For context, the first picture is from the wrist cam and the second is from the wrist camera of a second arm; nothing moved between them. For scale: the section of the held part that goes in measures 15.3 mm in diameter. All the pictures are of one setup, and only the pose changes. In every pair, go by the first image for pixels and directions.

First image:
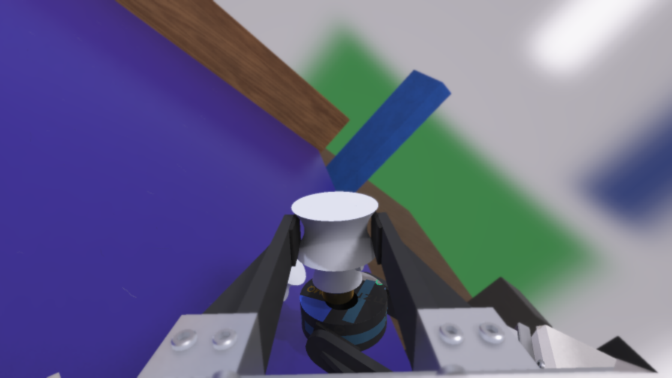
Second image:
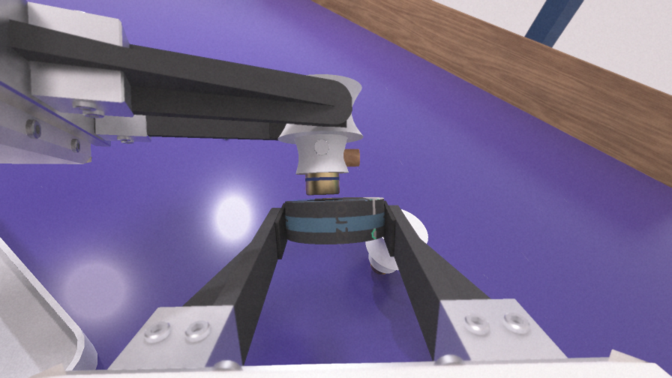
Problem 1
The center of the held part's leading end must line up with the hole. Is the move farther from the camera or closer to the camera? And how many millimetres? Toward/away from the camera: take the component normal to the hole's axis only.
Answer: 0.0 mm
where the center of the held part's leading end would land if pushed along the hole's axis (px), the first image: (338, 299)
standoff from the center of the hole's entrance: 2.4 mm

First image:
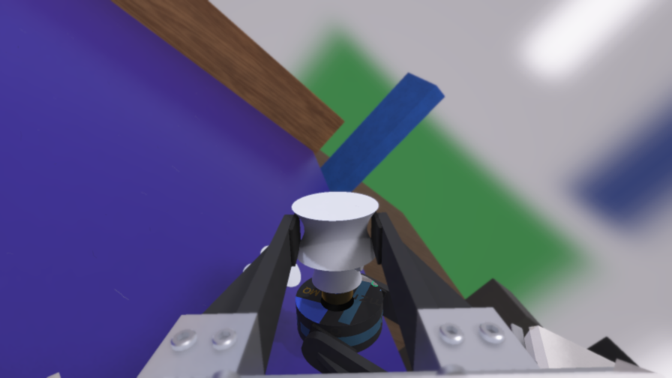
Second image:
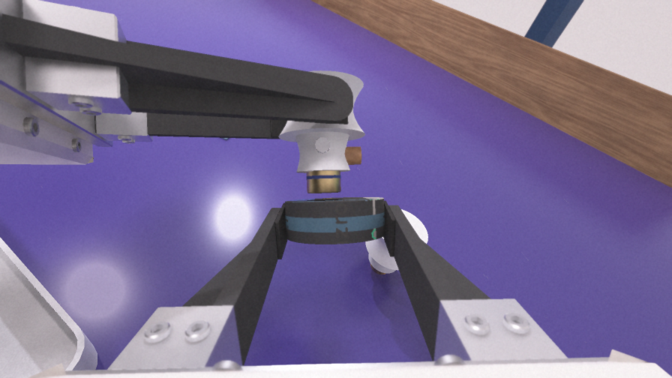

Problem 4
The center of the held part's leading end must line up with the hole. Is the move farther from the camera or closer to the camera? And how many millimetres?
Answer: 0.2 mm farther
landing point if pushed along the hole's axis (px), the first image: (337, 300)
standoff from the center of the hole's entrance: 3.2 mm

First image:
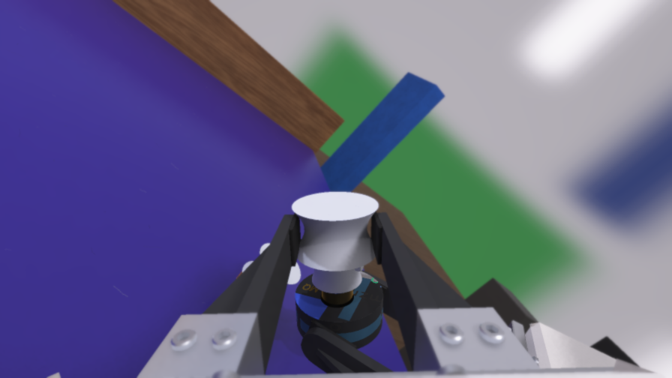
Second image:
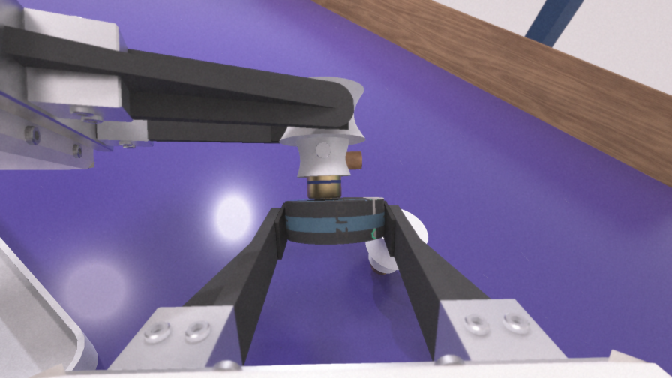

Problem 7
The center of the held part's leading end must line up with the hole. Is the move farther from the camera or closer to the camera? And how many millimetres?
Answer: 0.0 mm
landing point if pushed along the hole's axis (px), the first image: (337, 296)
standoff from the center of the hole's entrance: 1.0 mm
